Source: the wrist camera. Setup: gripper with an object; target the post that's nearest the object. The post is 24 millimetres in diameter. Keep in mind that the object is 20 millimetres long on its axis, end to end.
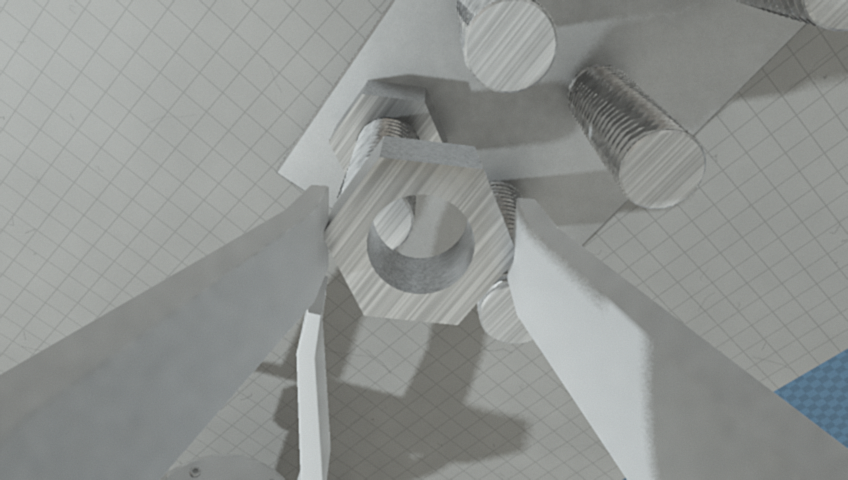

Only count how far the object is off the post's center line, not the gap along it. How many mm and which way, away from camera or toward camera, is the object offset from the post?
11 mm toward the camera.
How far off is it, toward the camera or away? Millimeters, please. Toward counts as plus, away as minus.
+11 mm
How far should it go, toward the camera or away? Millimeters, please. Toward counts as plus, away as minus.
-11 mm
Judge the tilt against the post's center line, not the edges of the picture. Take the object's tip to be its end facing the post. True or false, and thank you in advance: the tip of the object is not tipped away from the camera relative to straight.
False
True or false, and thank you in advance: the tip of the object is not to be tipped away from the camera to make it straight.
True
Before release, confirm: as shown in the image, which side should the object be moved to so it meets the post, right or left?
Left
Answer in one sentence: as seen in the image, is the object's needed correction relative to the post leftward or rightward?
Its needed correction is leftward.
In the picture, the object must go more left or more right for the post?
More left
